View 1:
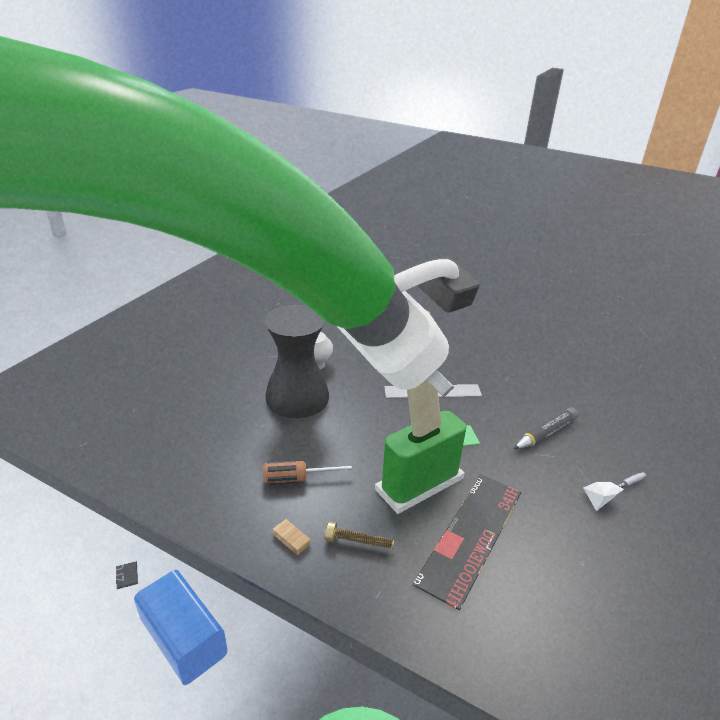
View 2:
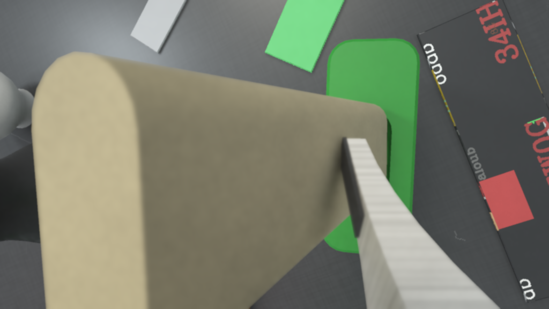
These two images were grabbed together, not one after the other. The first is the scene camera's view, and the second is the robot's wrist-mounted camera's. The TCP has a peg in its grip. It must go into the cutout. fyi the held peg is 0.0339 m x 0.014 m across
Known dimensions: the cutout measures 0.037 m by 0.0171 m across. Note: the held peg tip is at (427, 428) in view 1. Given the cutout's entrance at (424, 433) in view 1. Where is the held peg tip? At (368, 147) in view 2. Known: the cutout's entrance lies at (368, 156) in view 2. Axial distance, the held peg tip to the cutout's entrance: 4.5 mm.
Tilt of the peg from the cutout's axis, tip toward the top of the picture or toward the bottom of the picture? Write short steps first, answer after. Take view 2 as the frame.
Tip at (368, 147)
50 mm back along its center line: (328, 161)
If it were straight, that would be at (375, 152)
The difference has a component of 9.3 px toward the bottom of the picture
At about 3.85 px/mm, that's 9.3 / 3.85 = 2.4 mm
Its rear end leans asin(2.4 / 50) = 3° that way, so its tip points toward the top of the picture
Answer: up
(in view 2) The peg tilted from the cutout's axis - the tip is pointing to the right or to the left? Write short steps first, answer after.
Tip at (368, 147)
50 mm back along its center line: (328, 161)
If it were straight, that would be at (375, 152)
The difference has a component of 47.6 px to the left
At about 3.94 px/mm, that's 47.6 / 3.94 = 12.1 mm
Its rear end leans asin(12.1 / 50) = 14° that way, so its tip points to the right
Answer: right
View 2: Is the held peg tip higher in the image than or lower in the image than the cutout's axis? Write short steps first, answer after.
Tip at (368, 147), cutout at (368, 156)
Gap along the axis ≈ 4.5 mm
Pushed straight in, it lands at (367, 147)
Its miss has a component of 9.2 px toward the top of the picture
Scale that way ≈ 2.5 px/mm
Offset = 9.2 / 2.5 = 3.7 mm
Answer: higher
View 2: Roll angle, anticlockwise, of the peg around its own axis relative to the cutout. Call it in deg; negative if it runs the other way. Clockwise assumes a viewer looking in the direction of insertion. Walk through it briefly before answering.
Across its tip, its midline runs from (368, 190) to (368, 104)
Matched to the cutout, that would run from (366, 190) to (369, 104)
So it's rolled about 2° anticlockwise
Answer: 2
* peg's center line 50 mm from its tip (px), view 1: (421, 384)
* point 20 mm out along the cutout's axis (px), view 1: (426, 418)
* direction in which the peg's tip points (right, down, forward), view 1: [0.15, 0.89, 0.43]
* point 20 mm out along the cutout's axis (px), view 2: (370, 159)
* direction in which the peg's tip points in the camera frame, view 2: [0.44, -0.09, 0.89]
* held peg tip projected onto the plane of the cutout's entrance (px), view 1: (426, 431)
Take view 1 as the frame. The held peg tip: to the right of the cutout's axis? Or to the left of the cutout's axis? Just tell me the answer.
right
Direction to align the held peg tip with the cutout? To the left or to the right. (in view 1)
left
